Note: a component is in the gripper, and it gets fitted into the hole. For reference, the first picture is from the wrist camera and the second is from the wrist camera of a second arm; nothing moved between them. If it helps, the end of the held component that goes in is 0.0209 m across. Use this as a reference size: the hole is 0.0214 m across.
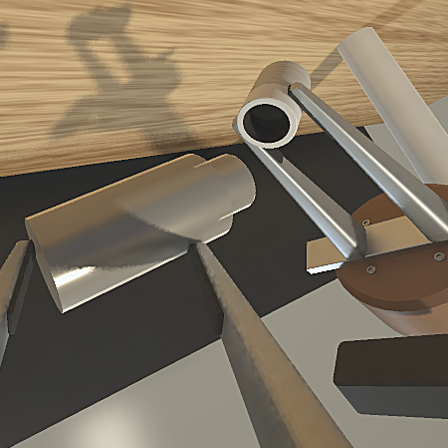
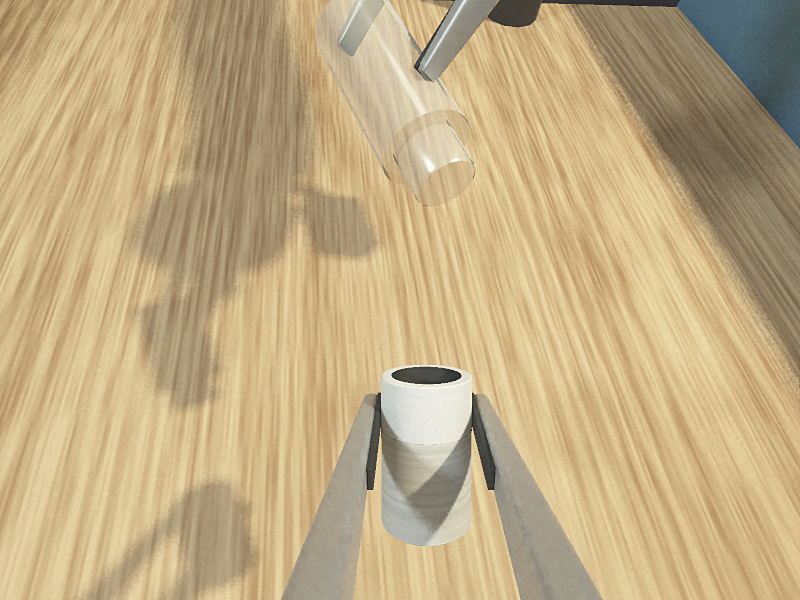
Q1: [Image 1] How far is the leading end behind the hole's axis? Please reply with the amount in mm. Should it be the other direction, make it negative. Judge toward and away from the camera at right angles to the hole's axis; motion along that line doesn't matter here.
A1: -9.0

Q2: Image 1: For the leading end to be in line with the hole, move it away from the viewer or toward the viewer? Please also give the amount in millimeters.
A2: Away, 9.0 mm

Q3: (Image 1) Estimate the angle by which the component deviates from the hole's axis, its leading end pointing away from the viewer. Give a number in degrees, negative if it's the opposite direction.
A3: -9

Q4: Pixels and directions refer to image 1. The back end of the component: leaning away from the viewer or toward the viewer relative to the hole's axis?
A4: Away

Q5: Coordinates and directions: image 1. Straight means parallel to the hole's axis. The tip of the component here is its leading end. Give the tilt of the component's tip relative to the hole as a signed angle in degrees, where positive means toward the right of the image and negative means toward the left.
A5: +34°

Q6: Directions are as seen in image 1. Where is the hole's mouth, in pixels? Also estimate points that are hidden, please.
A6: [265, 124]

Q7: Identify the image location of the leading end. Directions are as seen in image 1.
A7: [235, 180]

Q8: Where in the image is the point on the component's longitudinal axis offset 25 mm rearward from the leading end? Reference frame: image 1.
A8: [179, 205]

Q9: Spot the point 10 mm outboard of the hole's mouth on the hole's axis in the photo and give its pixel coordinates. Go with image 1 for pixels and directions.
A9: [261, 134]

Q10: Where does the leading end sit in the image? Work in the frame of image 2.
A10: [446, 184]

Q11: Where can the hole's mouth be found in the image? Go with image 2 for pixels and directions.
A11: [426, 374]

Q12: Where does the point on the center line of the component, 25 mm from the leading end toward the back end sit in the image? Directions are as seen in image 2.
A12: [413, 127]

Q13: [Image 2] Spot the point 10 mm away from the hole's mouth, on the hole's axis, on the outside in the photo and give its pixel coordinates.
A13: [426, 342]

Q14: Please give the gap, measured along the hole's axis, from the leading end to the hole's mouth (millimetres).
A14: 58.1 mm

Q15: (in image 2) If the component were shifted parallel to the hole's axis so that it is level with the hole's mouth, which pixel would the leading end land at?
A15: [445, 369]

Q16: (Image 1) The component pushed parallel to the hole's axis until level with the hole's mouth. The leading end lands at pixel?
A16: [269, 107]

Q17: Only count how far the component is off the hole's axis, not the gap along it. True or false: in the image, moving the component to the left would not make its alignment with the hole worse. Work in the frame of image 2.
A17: True

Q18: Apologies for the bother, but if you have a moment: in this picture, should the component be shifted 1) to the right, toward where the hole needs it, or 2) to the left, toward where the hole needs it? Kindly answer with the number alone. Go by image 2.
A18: 2
